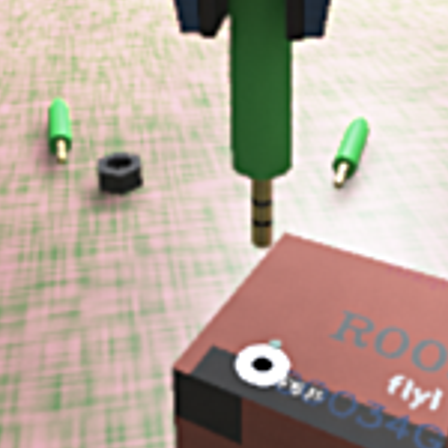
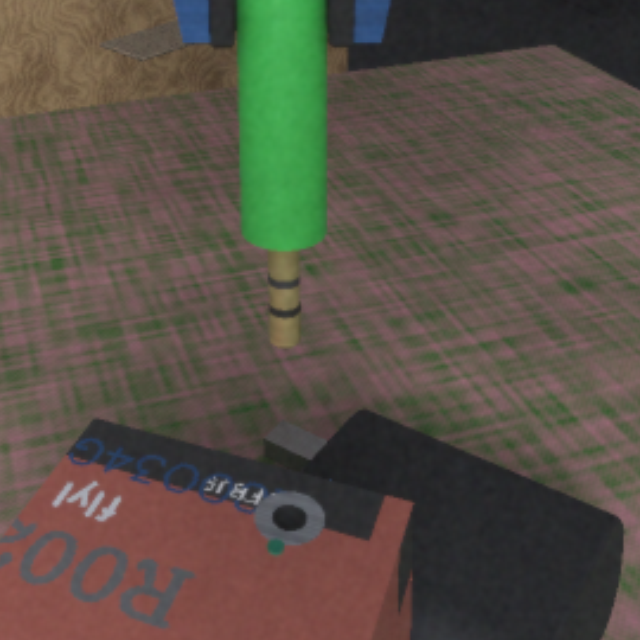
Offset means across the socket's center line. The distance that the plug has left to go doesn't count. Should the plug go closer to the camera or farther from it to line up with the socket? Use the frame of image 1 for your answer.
Farther
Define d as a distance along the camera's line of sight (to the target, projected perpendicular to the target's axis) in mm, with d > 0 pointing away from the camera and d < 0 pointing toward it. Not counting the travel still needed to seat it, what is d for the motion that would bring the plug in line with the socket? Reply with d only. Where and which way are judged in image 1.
0.7
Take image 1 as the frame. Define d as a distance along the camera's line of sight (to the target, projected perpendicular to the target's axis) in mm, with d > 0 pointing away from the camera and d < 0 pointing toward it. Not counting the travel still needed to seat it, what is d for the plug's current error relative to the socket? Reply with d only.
-0.7
